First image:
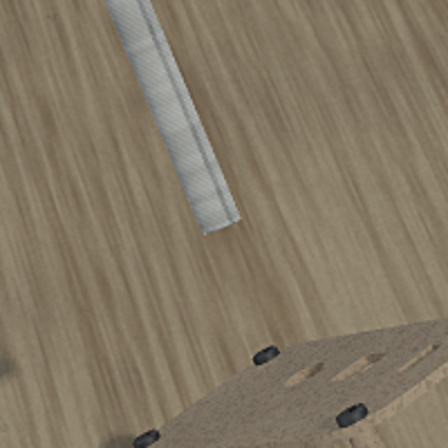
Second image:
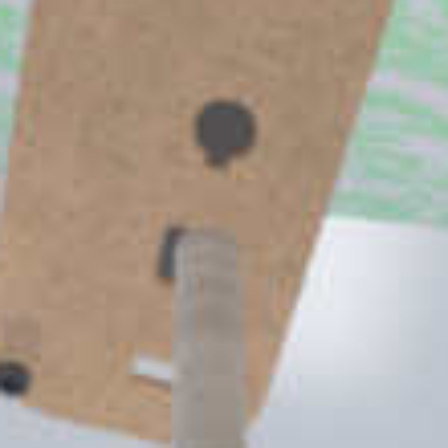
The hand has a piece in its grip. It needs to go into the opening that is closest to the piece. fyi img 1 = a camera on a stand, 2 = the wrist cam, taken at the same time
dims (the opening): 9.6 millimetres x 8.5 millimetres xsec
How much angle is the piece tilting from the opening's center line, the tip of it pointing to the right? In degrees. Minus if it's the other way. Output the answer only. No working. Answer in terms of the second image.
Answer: -6

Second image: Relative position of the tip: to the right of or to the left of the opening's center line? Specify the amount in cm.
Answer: 0.04 cm right

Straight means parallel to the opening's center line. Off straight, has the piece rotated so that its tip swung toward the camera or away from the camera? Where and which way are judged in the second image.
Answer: Toward the camera

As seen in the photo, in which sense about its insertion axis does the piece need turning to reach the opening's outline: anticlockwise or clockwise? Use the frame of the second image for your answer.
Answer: clockwise

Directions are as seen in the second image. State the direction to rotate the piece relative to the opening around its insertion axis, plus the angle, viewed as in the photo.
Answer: clockwise, 13°
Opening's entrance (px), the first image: (303, 374)
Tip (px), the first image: (220, 226)
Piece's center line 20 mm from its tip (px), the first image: (179, 127)
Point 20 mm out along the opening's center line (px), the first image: (251, 281)
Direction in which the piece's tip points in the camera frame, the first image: [0.39, 0.92, 0.03]
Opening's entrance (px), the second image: (225, 130)
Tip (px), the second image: (207, 252)
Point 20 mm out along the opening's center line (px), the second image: (212, 206)
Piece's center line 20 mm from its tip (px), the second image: (209, 360)
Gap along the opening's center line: 3.18 cm
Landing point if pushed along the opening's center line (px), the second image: (228, 127)
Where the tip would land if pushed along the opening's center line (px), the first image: (303, 374)

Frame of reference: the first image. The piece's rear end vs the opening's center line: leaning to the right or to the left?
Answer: Right

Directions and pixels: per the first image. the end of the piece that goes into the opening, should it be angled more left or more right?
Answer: right
